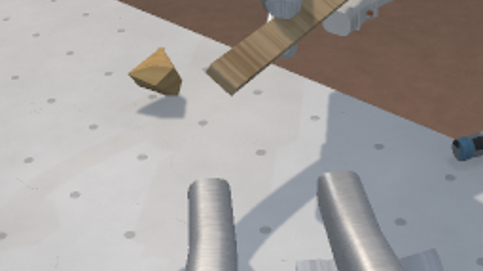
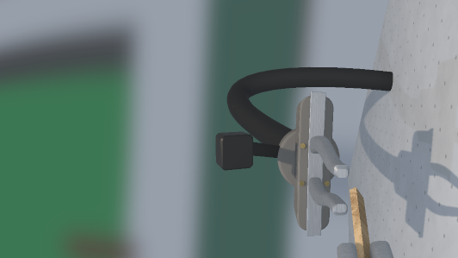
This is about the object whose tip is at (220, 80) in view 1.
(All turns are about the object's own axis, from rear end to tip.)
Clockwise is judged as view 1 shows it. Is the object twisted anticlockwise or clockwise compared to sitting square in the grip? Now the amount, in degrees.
Clockwise, 26°
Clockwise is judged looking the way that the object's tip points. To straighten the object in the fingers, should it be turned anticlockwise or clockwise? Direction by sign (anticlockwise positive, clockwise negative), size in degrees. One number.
-26
